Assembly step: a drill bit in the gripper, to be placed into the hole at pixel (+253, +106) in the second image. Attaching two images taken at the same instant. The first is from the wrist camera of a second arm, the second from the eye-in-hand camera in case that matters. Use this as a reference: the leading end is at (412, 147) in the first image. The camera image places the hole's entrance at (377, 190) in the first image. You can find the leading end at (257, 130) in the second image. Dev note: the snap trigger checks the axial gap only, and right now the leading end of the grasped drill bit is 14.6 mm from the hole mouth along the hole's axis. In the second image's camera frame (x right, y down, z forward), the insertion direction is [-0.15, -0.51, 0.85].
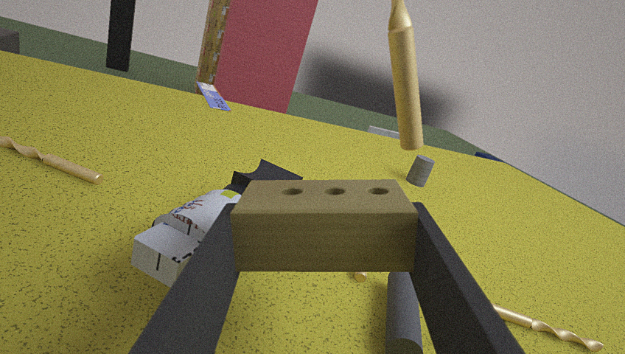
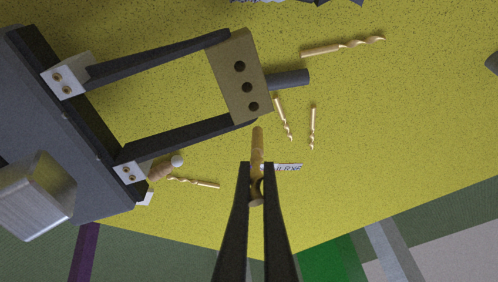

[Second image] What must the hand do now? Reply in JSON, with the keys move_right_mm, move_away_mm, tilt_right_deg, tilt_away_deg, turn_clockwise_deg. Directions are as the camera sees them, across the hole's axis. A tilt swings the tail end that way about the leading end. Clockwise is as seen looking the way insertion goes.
{"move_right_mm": 3.3, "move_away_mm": -9.0, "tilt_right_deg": 7, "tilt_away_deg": 11, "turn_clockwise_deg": 0}
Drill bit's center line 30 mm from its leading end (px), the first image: (401, 40)
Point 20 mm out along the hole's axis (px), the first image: (380, 128)
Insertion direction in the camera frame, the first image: [0.02, 0.95, 0.30]
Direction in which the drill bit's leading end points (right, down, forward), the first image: [0.21, 0.89, 0.41]
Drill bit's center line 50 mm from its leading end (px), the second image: (256, 170)
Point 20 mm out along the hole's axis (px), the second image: (259, 120)
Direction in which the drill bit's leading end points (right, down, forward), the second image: [0.03, -0.39, 0.92]
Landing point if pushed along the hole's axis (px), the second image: (253, 120)
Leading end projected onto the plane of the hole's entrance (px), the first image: (408, 193)
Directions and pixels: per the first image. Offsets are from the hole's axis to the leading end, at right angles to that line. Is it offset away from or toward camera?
Toward
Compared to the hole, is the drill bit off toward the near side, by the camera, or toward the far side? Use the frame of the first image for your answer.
Toward the near side, 1.0 mm.
